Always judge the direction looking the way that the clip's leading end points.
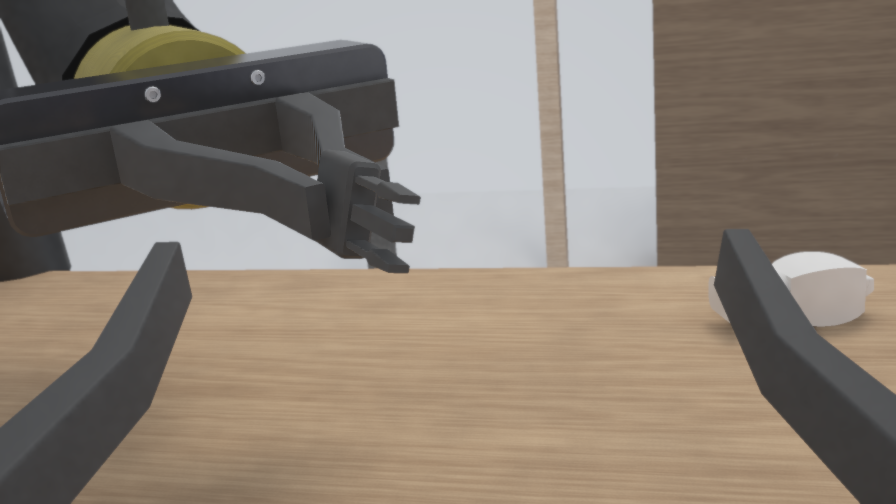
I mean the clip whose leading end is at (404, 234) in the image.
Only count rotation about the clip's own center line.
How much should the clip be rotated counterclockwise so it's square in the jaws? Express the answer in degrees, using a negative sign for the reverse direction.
-16
